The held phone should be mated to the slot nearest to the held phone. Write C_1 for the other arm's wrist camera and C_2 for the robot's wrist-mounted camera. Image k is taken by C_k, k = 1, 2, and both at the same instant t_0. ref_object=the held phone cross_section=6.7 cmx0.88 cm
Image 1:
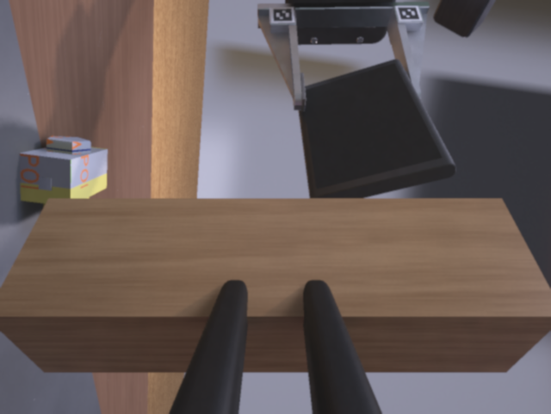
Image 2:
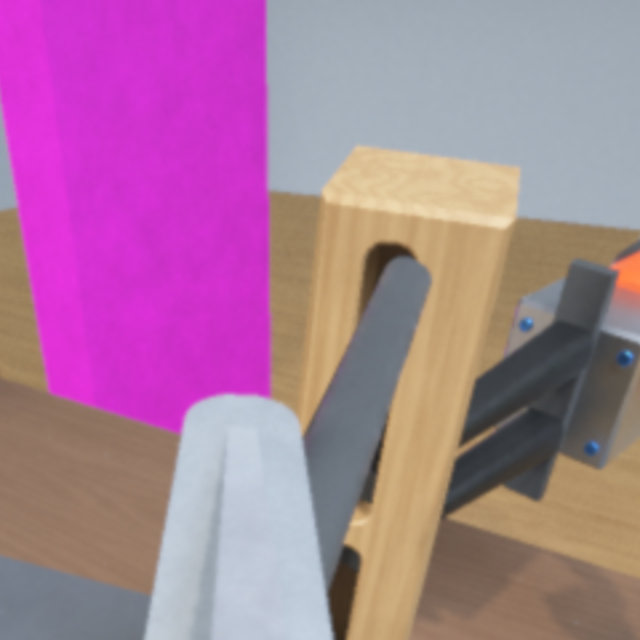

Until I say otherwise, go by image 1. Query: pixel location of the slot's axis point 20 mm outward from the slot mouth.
[363, 200]
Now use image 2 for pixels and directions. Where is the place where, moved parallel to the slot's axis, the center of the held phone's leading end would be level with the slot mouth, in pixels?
[361, 355]
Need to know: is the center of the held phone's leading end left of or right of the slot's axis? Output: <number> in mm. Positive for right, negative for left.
-5.0
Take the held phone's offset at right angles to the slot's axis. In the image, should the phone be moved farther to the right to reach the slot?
Yes
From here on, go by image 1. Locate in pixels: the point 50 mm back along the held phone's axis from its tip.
[361, 125]
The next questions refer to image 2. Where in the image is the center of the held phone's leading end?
[337, 414]
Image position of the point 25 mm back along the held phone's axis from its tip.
[310, 477]
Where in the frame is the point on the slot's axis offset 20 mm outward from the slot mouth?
[354, 437]
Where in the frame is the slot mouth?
[367, 399]
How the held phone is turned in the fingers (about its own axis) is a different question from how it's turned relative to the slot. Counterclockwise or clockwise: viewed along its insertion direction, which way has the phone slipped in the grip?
It has slipped clockwise in the grip.
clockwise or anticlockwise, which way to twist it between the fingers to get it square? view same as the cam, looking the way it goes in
anticlockwise
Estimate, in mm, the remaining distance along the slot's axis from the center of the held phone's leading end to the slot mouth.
31.1 mm
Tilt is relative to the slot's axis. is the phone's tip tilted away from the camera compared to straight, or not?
no
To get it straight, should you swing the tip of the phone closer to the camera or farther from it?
farther
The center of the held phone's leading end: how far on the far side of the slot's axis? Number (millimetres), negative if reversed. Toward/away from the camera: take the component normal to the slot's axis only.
-9.4
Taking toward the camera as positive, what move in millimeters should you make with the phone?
-9.4 mm
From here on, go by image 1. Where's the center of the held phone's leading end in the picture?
[381, 187]
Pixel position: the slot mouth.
[371, 235]
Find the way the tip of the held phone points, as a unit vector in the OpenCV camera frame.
[0.03, 0.71, -0.70]
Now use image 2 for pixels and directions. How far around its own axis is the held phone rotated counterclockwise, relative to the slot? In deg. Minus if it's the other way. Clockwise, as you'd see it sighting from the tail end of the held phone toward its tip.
-18
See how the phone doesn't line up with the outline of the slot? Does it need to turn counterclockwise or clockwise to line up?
counterclockwise
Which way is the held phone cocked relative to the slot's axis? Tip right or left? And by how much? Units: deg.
Right, 1°
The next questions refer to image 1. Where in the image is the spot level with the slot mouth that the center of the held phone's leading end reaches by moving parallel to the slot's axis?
[394, 240]
